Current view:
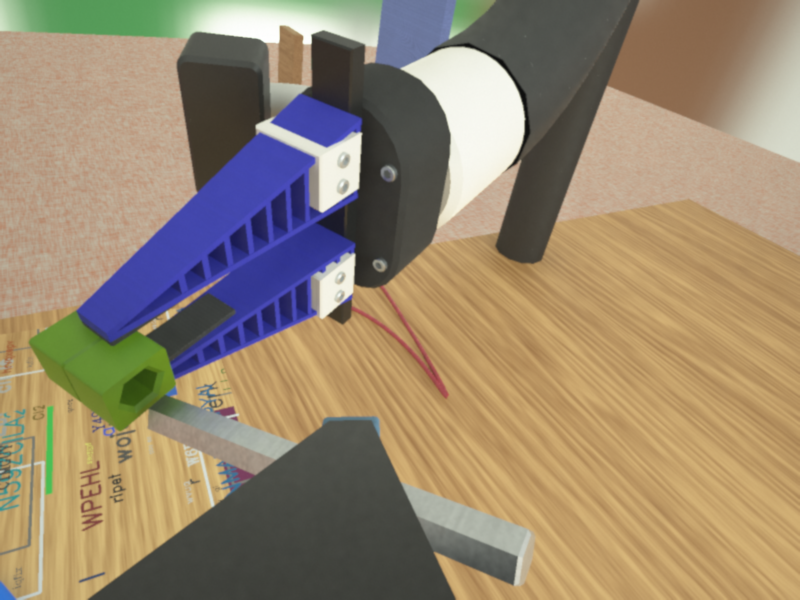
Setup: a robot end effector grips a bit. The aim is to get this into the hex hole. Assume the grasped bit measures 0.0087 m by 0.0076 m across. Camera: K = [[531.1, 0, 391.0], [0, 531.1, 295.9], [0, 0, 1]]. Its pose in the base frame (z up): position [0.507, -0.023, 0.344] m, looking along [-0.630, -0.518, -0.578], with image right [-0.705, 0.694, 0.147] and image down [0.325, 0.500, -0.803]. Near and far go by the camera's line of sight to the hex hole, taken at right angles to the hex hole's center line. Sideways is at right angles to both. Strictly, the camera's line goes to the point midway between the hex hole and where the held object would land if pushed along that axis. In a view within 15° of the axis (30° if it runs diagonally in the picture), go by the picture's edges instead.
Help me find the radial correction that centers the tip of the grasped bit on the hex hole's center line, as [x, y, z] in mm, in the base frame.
[0.9, 0.3, 5.1]
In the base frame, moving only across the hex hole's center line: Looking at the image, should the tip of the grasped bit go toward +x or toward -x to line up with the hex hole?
+x
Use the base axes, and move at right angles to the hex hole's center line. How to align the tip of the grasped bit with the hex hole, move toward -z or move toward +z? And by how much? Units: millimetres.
+z, 5.1 mm
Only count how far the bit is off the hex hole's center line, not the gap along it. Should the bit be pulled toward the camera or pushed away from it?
pulled
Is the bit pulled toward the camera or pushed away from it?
pushed
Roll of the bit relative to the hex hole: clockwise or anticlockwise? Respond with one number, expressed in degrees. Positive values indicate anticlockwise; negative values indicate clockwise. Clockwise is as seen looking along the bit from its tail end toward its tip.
-2
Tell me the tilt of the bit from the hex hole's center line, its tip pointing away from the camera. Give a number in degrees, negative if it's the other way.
16
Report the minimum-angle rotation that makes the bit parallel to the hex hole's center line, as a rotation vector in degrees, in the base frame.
[-17, -4, -1]
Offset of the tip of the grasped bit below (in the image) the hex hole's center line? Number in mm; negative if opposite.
1.5
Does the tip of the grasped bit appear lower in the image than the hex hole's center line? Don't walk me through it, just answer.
yes
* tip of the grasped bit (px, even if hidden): (162, 413)
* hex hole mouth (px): (142, 389)
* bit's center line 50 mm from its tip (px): (355, 490)
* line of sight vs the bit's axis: 42°
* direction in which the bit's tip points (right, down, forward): [-0.86, -0.15, 0.49]
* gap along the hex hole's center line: 4.3 mm
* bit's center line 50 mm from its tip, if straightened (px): (353, 549)
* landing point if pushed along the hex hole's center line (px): (148, 403)
